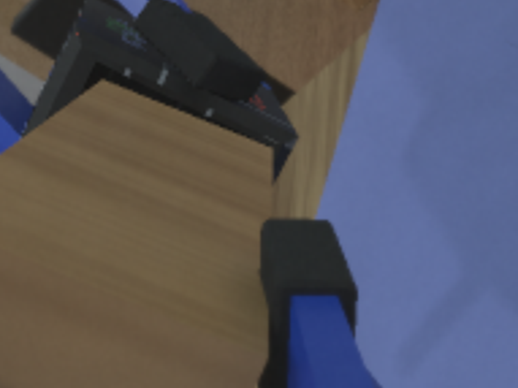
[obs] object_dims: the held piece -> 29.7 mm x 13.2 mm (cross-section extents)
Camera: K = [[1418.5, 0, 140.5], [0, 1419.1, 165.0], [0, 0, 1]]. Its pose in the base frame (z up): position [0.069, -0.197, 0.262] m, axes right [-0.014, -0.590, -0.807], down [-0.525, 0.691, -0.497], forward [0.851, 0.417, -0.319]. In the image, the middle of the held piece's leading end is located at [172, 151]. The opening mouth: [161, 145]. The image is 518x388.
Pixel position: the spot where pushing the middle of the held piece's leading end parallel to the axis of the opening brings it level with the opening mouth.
[170, 138]
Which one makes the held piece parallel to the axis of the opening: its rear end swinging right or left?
Right
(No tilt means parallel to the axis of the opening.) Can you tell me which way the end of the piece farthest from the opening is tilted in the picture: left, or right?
Left
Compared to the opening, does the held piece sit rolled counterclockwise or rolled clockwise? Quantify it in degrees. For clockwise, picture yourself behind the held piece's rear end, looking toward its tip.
Counterclockwise, 5°
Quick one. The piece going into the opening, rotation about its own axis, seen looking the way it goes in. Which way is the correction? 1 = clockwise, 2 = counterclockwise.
1
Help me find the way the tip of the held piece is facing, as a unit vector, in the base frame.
[0.91, 0.25, -0.32]
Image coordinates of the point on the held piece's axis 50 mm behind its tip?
[143, 205]
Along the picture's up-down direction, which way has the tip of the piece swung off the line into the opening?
Downward
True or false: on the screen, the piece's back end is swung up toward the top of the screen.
True
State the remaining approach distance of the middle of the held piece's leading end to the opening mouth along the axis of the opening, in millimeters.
Hard to tell when looking along the axis: about 0 to 15 mm. A side view would help.
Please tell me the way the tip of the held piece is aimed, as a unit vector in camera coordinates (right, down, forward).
[0.09, -0.15, 0.98]
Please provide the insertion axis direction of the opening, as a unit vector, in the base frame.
[0.94, 0.27, -0.21]
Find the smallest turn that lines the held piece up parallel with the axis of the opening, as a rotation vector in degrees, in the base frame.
[2, -6, 0]
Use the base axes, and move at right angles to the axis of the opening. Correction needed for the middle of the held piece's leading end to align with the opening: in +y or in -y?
+y
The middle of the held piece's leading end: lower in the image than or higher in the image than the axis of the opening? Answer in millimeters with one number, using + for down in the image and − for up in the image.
-1.3
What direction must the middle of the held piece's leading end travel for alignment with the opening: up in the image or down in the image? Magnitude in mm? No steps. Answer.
Down, 1.3 mm
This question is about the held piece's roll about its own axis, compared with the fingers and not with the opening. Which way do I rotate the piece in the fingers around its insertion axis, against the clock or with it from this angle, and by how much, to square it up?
Against the clock, 21°
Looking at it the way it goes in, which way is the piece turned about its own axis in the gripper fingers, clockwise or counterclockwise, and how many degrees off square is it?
21° clockwise
